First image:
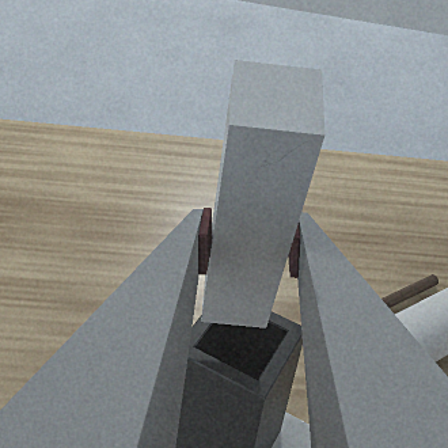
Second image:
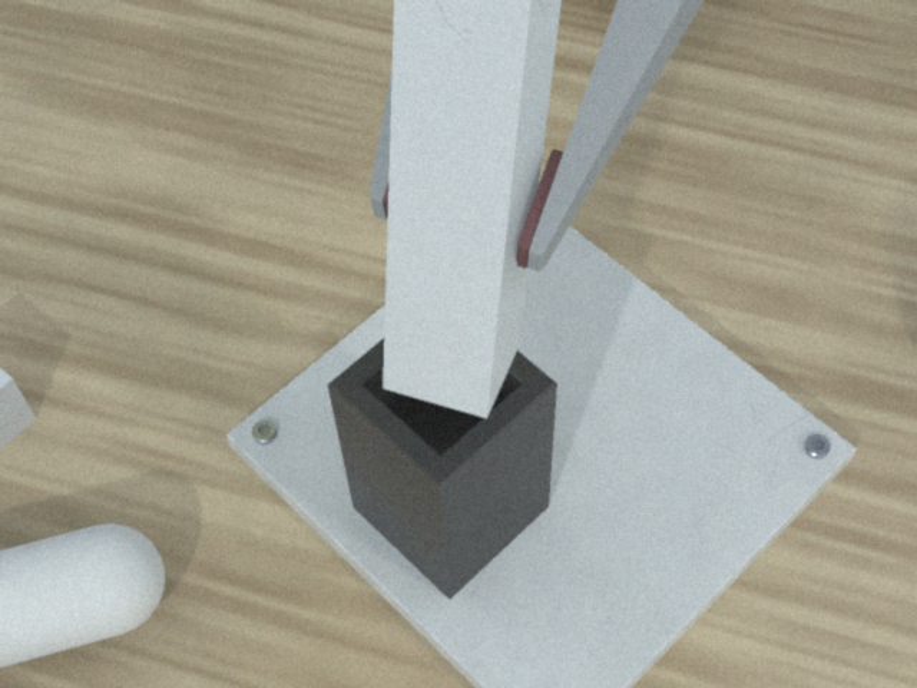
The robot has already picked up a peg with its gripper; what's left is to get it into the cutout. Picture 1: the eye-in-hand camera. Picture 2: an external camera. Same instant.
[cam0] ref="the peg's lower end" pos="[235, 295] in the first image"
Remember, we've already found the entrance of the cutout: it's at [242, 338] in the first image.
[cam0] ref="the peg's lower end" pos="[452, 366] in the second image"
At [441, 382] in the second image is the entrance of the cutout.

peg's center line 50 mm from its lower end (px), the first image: [261, 174]
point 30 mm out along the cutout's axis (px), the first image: [257, 254]
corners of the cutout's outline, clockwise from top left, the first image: [228, 301], [287, 330], [257, 379], [194, 346]
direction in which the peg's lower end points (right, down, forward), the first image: [-0.11, 0.66, 0.74]
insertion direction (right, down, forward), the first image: [-0.11, 0.83, 0.55]
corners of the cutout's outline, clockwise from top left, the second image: [362, 383], [443, 315], [521, 382], [440, 454]
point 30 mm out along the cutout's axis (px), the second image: [434, 278]
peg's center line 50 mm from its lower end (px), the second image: [473, 91]
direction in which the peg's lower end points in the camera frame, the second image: [-0.06, 0.71, 0.70]
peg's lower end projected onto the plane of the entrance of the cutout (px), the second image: [454, 405]
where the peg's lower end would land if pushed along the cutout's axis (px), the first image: [230, 327]
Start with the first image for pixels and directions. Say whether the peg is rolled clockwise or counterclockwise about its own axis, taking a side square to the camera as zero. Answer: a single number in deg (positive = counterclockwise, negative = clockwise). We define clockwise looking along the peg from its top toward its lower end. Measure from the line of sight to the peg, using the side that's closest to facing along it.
+7.7
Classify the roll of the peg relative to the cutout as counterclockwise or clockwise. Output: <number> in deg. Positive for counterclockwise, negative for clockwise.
+26.6
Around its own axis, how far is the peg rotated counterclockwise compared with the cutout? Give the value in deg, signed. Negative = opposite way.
+26.6
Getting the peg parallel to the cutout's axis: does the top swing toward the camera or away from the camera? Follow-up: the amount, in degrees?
away, 14.6 degrees
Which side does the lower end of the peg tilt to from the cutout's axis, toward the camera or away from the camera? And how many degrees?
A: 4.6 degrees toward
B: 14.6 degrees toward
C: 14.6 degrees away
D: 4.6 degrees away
C
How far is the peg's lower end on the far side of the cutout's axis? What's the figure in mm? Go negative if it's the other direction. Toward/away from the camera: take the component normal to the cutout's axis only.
+2.9
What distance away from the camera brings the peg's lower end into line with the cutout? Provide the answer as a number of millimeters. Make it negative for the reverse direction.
-2.9
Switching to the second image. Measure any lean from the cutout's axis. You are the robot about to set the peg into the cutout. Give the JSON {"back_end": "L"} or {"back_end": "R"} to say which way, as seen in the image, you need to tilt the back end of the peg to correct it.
{"back_end": "L"}
